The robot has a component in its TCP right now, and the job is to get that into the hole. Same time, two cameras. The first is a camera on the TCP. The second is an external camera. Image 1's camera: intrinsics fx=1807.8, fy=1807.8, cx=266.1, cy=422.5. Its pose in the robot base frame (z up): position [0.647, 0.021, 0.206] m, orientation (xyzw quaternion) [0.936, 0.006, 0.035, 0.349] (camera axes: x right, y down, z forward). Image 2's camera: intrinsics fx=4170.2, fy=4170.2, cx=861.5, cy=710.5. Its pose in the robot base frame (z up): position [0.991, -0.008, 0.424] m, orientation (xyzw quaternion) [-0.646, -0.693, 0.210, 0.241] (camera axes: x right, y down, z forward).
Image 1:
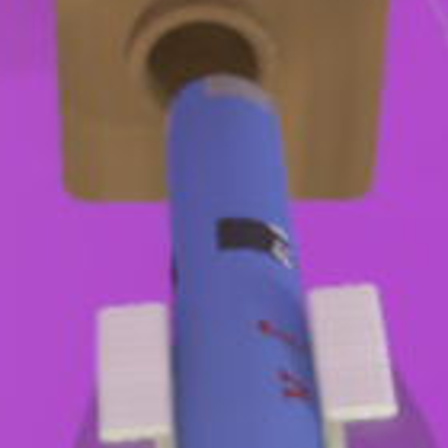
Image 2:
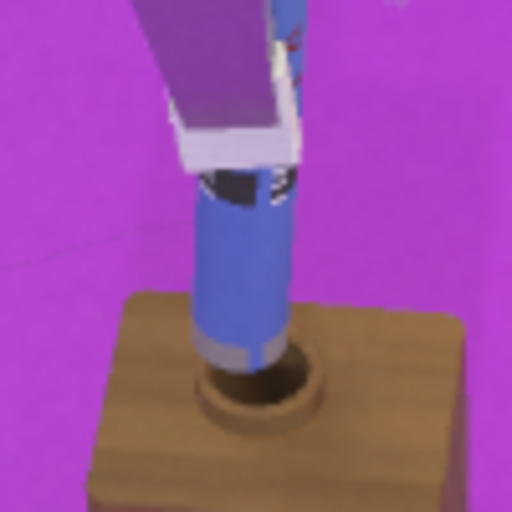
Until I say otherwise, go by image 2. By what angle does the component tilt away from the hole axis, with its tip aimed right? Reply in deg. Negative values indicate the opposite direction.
-5
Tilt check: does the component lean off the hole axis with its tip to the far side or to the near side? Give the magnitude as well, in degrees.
far side, 1°
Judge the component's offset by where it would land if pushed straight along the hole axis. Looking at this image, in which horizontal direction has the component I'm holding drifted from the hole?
To the left.
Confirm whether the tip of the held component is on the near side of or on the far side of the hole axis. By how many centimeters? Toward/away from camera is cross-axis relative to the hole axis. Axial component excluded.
near side, 0.13 cm
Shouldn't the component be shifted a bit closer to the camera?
No
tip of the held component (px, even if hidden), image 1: [220, 120]
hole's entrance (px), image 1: [202, 75]
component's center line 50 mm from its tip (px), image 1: [246, 403]
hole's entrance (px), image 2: [259, 366]
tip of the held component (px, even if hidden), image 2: [239, 344]
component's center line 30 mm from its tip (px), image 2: [247, 170]
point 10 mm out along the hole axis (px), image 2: [254, 310]
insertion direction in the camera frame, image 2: [-0.06, 0.60, 0.80]
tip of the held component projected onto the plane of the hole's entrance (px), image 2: [241, 375]
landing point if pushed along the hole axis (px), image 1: [218, 91]
